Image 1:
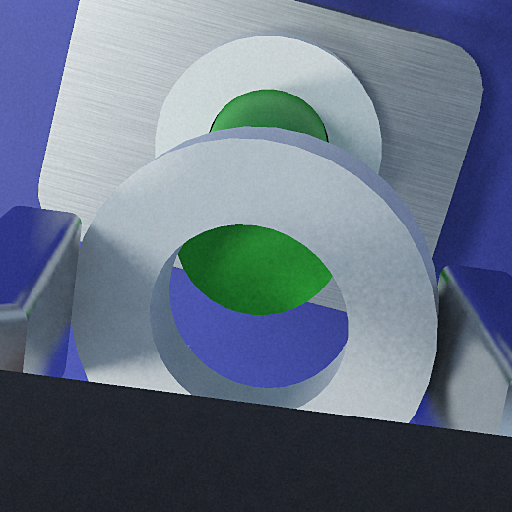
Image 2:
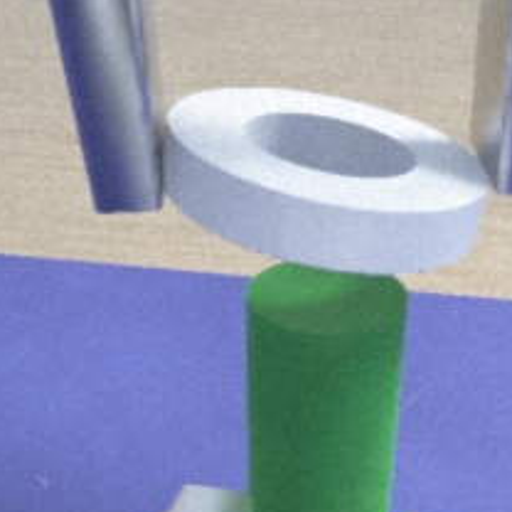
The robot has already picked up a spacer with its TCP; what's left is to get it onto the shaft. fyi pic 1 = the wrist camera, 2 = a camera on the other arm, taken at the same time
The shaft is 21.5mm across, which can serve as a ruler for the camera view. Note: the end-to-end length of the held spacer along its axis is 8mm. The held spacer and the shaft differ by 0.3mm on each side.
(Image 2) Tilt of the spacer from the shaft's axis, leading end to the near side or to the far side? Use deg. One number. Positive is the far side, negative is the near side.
-2
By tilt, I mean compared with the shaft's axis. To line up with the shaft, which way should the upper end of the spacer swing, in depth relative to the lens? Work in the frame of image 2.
Toward the lens
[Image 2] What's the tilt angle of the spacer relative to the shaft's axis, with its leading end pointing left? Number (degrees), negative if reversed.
9
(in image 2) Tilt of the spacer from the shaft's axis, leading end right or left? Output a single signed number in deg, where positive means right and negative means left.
-9
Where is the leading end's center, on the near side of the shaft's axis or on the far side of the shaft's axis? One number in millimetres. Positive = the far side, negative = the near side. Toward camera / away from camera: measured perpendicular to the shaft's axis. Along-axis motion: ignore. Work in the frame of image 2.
4.5
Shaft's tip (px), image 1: [259, 234]
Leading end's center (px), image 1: [260, 299]
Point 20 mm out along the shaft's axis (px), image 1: [254, 286]
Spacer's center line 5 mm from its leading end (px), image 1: [252, 313]
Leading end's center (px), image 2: [318, 202]
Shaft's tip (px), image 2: [326, 293]
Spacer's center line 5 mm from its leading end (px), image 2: [326, 165]
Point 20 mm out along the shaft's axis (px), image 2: [333, 145]
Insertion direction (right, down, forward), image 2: [-0.02, 0.81, 0.58]
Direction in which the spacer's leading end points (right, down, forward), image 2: [-0.19, 0.82, 0.55]
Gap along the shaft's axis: 10.8 mm
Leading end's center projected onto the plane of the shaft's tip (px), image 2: [316, 277]
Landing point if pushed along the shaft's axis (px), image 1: [262, 270]
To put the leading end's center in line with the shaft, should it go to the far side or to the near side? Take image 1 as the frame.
Near side
